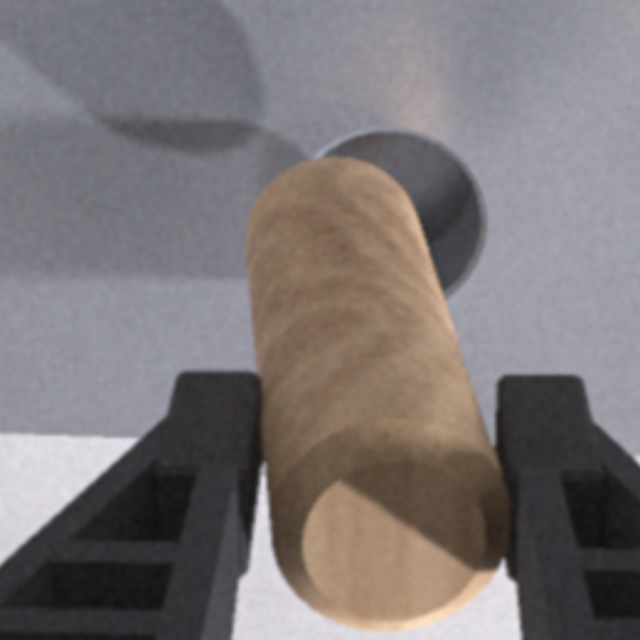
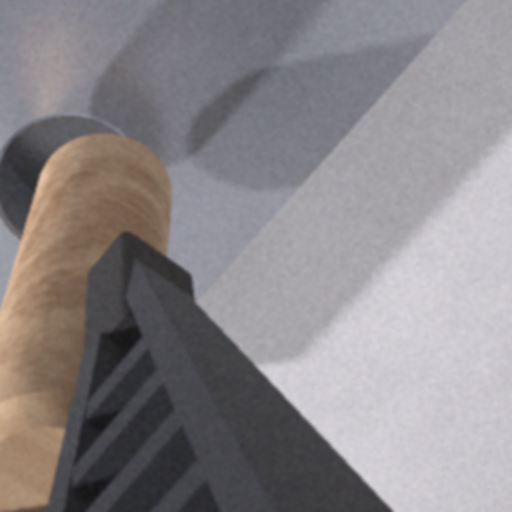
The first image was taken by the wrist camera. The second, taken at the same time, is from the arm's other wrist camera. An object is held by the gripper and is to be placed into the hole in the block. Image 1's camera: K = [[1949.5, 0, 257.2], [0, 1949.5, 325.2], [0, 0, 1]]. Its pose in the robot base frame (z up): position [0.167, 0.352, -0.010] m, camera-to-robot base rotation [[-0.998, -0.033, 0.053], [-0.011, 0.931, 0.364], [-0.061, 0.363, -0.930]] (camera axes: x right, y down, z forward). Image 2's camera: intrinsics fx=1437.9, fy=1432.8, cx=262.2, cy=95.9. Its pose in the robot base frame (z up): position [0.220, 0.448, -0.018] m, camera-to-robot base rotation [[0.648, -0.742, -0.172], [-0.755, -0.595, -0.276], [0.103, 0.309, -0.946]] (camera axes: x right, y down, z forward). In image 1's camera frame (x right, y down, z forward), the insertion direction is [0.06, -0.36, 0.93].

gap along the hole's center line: 8 mm
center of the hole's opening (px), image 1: (386, 224)
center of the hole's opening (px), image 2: (69, 185)
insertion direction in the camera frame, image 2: [-0.10, -0.31, 0.95]
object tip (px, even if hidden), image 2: (106, 187)

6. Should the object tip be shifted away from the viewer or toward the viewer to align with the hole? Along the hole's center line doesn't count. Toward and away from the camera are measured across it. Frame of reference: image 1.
away

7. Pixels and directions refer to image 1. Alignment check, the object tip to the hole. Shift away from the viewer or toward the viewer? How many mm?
2 mm away
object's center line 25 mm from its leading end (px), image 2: (87, 291)

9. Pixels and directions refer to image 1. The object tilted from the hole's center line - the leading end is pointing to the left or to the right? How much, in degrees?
6 degrees left

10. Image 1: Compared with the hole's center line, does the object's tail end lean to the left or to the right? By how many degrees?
6 degrees right
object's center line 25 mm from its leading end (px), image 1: (352, 340)

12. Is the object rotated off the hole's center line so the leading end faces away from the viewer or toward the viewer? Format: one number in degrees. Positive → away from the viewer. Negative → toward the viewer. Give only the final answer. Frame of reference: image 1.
-1
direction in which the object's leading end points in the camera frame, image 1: [-0.04, -0.39, 0.92]
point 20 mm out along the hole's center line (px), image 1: (386, 298)
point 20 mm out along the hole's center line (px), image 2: (65, 251)
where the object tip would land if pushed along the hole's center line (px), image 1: (332, 205)
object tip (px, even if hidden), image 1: (330, 232)
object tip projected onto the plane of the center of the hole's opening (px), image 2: (106, 163)
